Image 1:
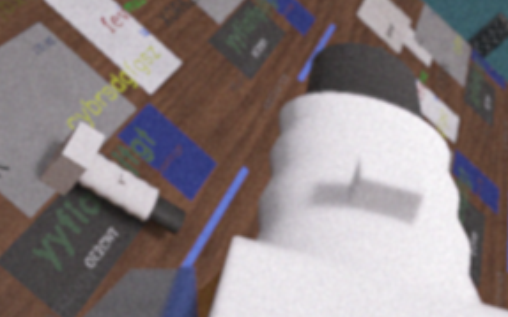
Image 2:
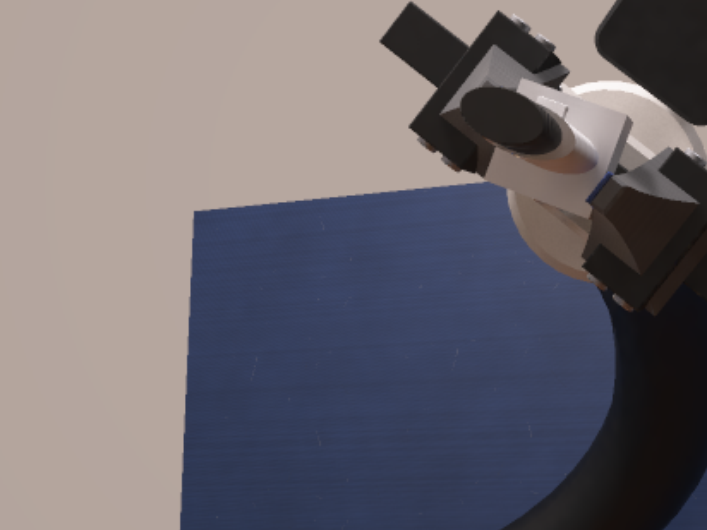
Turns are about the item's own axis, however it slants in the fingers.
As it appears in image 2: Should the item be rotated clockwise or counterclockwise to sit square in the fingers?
Clockwise
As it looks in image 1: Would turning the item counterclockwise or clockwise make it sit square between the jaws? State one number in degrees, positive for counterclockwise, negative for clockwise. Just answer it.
18
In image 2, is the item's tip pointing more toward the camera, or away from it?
Toward
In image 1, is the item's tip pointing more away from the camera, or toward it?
Away
